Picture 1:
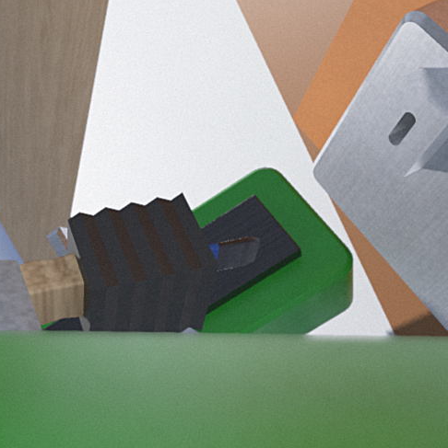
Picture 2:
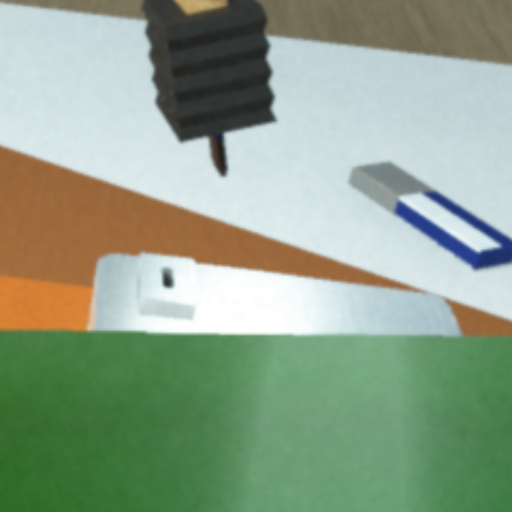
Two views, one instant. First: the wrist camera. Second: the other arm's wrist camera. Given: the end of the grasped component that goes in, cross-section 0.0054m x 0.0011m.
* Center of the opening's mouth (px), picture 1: (401, 129)
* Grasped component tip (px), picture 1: (255, 249)
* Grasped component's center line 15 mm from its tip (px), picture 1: (146, 271)
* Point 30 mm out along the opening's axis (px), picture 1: (210, 224)
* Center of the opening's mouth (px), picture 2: (168, 277)
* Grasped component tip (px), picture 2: (220, 170)
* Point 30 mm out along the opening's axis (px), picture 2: (202, 95)
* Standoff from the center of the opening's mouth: 22.7 mm
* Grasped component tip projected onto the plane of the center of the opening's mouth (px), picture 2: (191, 309)
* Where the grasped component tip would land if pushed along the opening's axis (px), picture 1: (390, 180)

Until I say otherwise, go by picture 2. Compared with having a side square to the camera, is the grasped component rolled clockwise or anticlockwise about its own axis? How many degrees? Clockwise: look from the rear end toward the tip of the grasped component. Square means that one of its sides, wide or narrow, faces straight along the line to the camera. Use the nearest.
13° anticlockwise

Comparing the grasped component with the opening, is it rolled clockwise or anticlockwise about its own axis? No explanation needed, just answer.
Anticlockwise

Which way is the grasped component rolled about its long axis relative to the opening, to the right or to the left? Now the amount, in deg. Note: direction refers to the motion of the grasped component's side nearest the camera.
12° right

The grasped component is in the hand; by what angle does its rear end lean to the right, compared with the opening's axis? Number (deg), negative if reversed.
-16

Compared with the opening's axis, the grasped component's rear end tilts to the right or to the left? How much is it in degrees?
16° left

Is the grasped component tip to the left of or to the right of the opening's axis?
Right

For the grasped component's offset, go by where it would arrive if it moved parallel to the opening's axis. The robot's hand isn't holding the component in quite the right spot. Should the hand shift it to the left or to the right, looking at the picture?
It should shift it to the left.

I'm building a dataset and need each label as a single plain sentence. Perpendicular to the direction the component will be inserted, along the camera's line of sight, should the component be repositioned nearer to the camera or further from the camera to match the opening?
It should be repositioned further from the camera.

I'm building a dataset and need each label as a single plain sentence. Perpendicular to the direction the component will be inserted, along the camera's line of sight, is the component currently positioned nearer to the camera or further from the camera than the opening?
It is positioned nearer to the camera.
